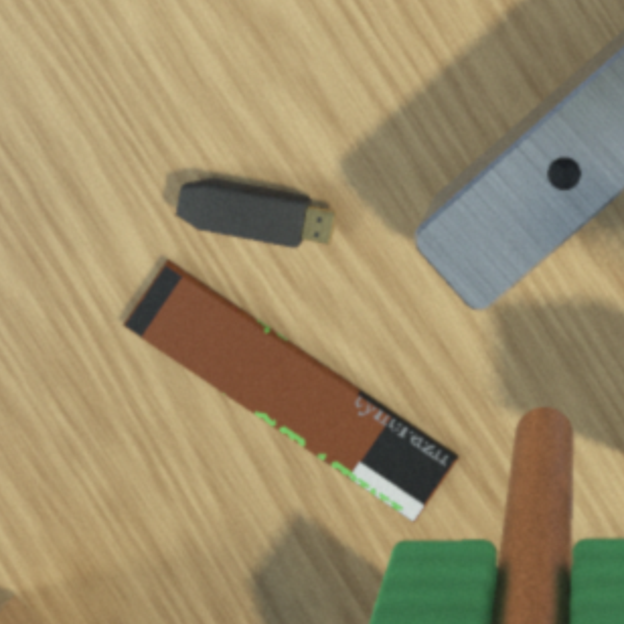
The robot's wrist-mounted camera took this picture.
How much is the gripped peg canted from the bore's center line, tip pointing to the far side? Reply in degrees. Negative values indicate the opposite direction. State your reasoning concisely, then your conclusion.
Tip at (544, 431)
20 mm back along its center line: (536, 552)
If it were straight, that would be at (533, 551)
The difference has a component of 0.9 px to the far side
At about 9.88 px/mm, that's 0.9 / 9.88 = 0.1 mm
Its rear end leans asin(0.1 / 20) = 0° that way
Answer: 0
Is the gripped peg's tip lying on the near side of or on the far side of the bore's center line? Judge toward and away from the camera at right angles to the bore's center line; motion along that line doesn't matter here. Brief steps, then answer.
Tip at (544, 431), bore at (564, 173)
Gap along the axis ≈ 88.1 mm
Pushed straight in, it lands at (566, 192)
Its miss has a component of 18.1 px to the far side
Scale that way ≈ 4.52 px/mm
Offset = 18.1 / 4.52 = 4.0 mm
Answer: far side
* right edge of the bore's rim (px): (581, 175)
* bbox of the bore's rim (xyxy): [547, 156, 581, 190]
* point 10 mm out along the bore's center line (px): (562, 188)
